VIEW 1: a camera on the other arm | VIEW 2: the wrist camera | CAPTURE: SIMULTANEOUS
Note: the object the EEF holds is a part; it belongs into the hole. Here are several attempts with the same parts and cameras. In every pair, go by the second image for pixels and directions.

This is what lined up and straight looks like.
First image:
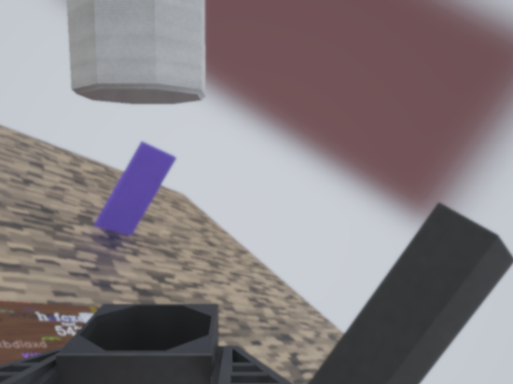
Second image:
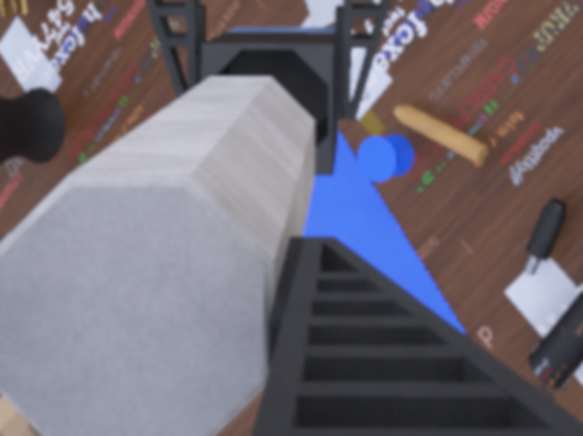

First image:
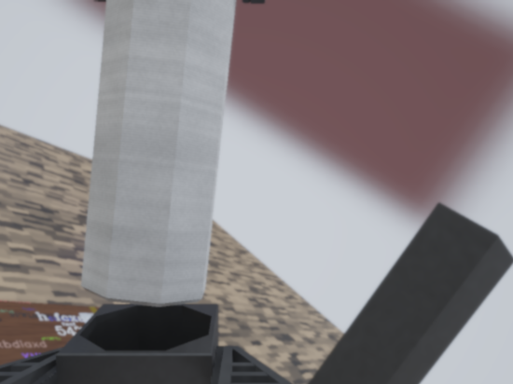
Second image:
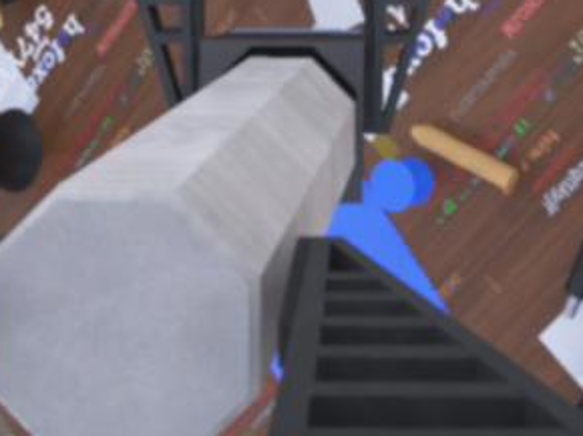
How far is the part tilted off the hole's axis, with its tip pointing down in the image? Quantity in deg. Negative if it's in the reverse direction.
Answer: -4.7
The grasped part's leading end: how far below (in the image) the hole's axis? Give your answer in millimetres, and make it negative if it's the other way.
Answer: +0.8
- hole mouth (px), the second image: [281, 121]
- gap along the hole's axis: 10.4 mm

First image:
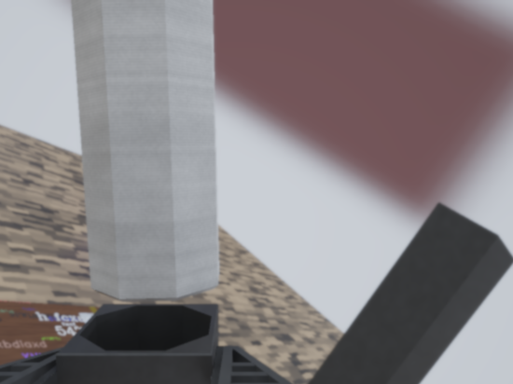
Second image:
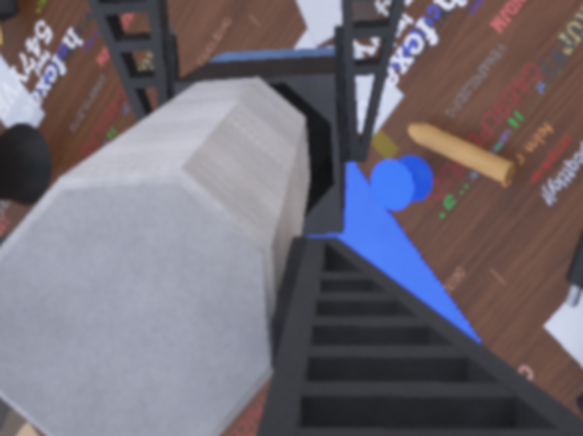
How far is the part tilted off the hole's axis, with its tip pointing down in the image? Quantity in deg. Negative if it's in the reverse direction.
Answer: +0.5
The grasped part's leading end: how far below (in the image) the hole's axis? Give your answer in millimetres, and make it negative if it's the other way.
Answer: -4.0
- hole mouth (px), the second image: [258, 158]
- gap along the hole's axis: 14.3 mm

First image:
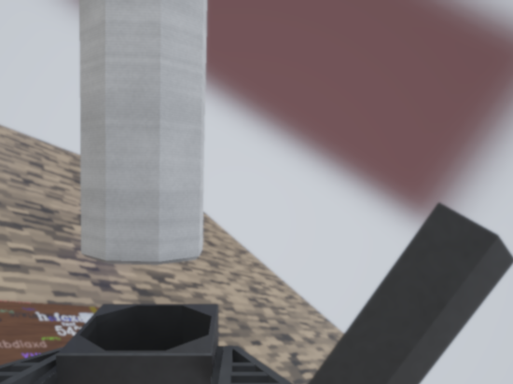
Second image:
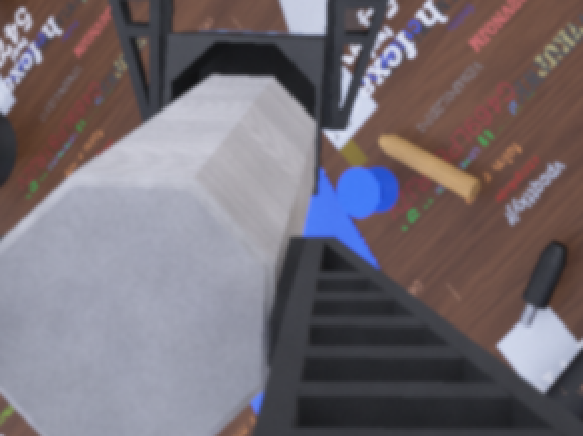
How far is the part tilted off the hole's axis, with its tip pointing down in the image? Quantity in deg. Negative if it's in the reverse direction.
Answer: -2.9
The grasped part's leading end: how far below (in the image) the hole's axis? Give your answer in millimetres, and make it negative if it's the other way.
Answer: +6.3
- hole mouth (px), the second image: [242, 114]
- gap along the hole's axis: 20.5 mm
